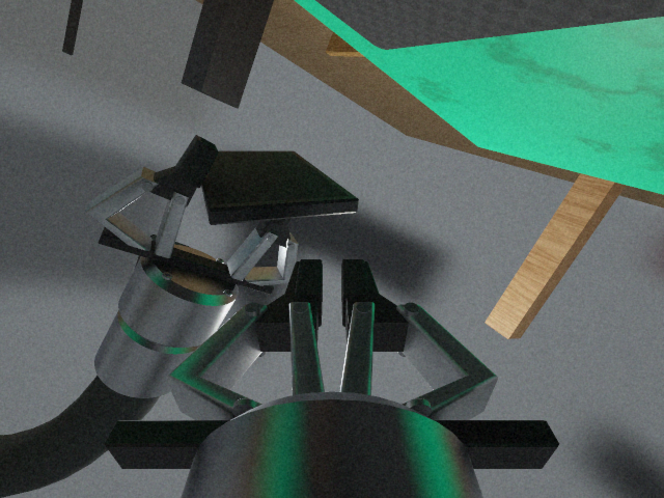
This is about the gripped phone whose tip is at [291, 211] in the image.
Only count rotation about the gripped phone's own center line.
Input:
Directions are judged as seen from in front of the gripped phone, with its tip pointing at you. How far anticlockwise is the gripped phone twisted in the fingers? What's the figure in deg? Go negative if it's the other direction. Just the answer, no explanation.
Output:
30.7
